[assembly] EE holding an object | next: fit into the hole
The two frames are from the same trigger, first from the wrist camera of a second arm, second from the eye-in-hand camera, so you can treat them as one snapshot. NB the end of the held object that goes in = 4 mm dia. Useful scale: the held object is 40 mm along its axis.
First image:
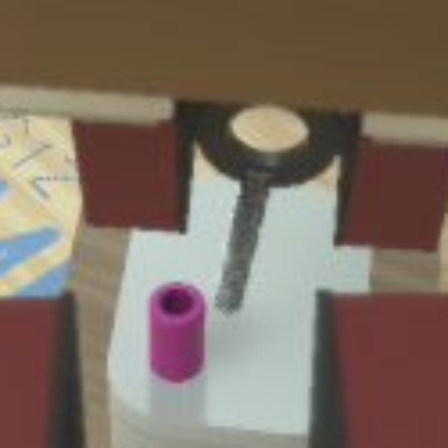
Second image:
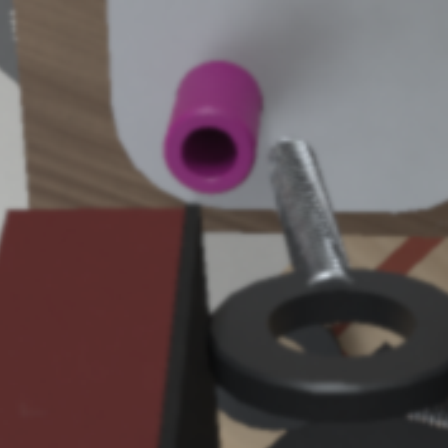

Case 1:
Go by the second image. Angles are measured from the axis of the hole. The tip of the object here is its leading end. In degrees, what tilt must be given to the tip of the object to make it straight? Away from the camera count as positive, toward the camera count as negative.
-2°

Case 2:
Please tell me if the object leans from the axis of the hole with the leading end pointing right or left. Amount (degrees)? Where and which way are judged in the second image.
7 degrees left

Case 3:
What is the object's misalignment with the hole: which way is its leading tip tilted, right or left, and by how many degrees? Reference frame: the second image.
Left, 7 degrees

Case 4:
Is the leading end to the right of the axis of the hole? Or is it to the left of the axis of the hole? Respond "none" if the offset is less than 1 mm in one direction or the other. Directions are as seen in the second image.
right
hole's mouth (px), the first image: (176, 302)
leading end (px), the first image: (226, 304)
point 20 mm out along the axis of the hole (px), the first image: (177, 197)
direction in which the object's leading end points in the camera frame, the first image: [-0.14, 0.57, 0.81]
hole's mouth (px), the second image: (209, 153)
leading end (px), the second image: (290, 159)
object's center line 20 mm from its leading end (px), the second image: (319, 261)
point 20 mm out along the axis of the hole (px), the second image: (189, 258)
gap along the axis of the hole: 0.8 mm
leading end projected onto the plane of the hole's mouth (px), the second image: (290, 155)
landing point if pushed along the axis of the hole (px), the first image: (226, 308)
